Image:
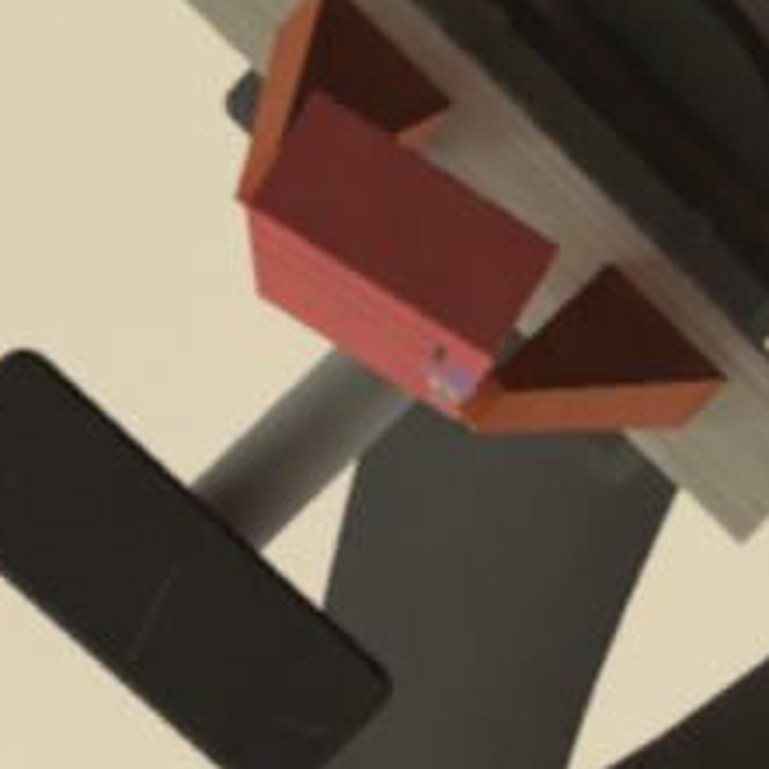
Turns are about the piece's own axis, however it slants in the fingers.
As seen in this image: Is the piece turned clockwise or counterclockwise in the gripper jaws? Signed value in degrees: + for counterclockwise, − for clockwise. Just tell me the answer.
13

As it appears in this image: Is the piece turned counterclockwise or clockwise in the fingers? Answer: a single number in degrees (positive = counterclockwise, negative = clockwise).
13
